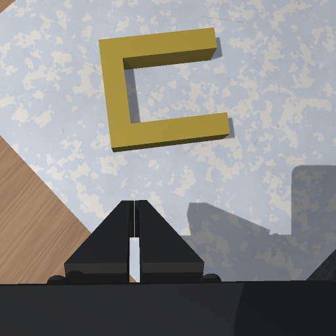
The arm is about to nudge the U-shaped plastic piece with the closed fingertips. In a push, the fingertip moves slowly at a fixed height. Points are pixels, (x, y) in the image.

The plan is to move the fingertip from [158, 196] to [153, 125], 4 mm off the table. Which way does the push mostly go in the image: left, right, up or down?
up

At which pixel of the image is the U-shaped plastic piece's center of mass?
[152, 92]

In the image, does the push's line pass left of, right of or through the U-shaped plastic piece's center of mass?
Through it

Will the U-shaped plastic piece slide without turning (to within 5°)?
Yes
